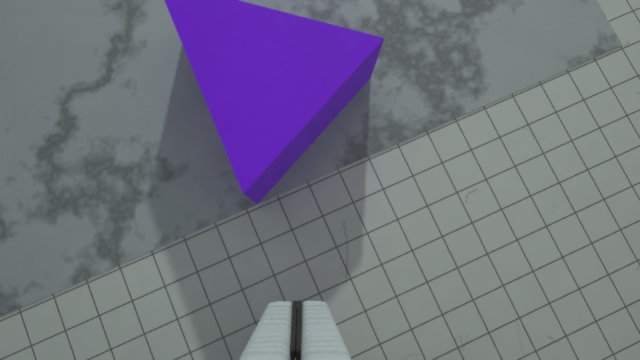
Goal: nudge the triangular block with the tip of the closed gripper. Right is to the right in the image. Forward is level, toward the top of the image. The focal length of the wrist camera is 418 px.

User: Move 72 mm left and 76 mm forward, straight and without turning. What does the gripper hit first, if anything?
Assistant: Nothing

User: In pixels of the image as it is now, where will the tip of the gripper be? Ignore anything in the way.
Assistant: [61, 44]
